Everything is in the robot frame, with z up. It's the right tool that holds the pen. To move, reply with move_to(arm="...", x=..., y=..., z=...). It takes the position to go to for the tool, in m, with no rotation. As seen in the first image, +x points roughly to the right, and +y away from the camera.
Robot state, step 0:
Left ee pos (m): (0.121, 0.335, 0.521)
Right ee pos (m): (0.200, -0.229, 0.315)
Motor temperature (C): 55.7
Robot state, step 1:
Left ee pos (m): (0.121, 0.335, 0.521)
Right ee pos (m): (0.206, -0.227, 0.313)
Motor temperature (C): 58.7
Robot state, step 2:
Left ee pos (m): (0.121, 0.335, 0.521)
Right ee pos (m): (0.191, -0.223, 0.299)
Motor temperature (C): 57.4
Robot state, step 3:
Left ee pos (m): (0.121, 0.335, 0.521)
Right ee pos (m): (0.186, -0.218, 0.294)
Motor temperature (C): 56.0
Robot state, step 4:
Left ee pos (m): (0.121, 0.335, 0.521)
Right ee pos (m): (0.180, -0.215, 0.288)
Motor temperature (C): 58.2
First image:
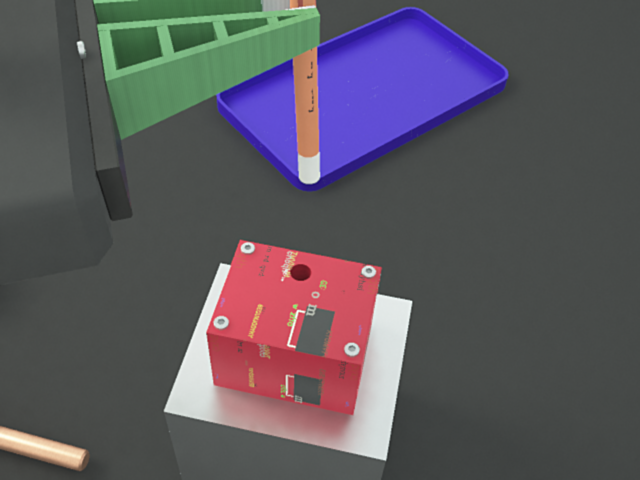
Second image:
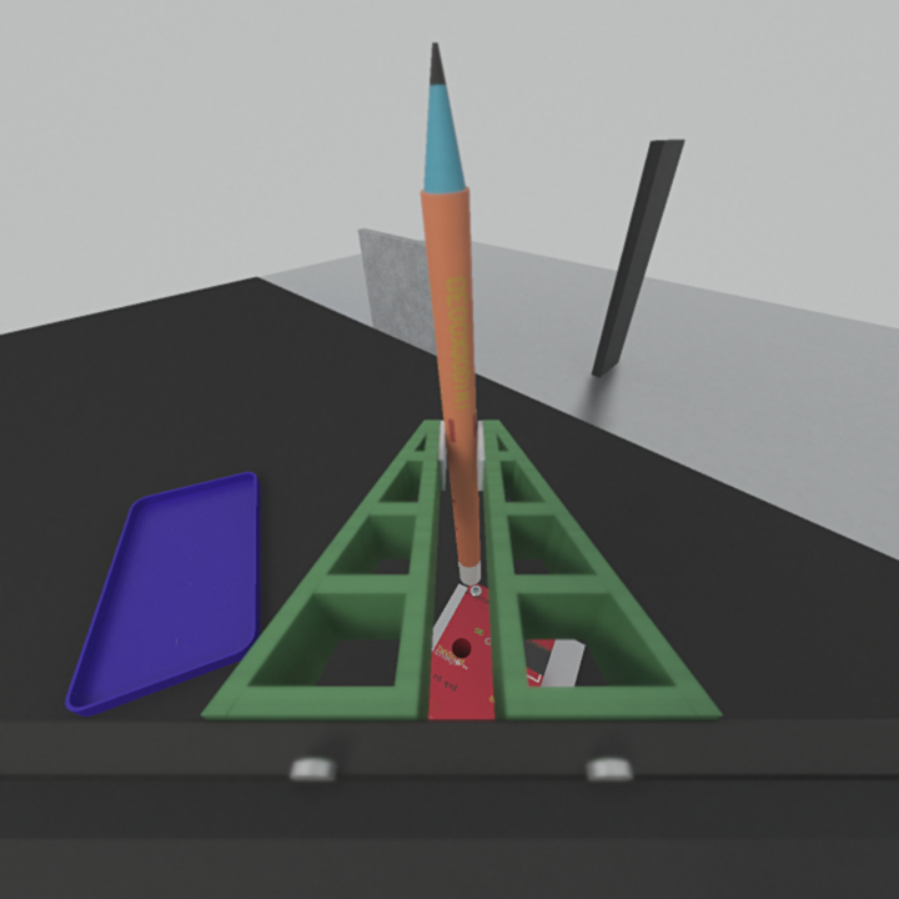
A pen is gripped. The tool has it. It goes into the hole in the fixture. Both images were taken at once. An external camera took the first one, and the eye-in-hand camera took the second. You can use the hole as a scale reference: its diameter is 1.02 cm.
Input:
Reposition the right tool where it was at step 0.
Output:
move_to(arm="right", x=0.200, y=-0.229, z=0.315)
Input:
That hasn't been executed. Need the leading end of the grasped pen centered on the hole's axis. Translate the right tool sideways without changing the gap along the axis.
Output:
move_to(arm="right", x=0.178, y=-0.212, z=0.288)
